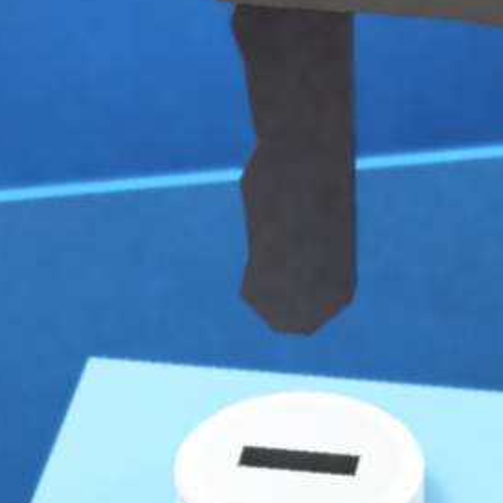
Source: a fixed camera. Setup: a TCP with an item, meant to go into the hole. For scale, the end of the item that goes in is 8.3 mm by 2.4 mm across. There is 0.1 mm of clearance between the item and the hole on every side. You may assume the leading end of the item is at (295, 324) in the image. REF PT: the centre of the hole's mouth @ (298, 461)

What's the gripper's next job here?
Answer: It's lined up and straight, so slide it straight in.
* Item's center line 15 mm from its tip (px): (291, 139)
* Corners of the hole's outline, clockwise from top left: (243, 445), (361, 455), (355, 477), (235, 467)
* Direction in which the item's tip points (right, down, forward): [-0.01, 0.86, 0.52]
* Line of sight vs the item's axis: 56°
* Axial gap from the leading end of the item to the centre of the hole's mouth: 12 mm
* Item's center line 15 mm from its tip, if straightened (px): (291, 139)
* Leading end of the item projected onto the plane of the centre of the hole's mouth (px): (298, 461)
